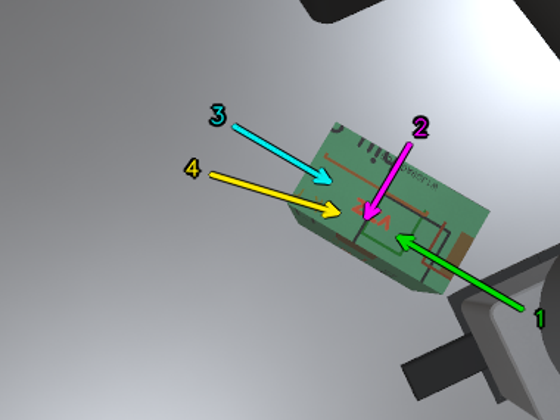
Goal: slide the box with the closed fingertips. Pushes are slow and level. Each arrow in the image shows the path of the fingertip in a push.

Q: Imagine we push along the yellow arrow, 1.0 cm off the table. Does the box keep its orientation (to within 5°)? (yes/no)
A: yes
